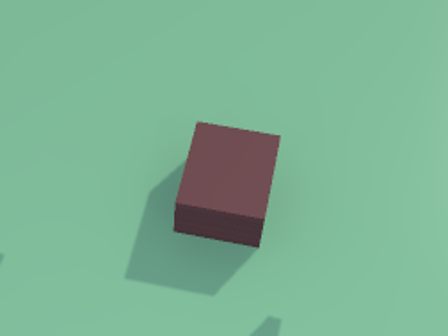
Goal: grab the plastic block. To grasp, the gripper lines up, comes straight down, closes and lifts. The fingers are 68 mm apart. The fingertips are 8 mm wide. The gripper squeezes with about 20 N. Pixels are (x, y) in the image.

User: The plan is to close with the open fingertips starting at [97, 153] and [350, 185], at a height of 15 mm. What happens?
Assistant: The fingers miss it, and close on air.
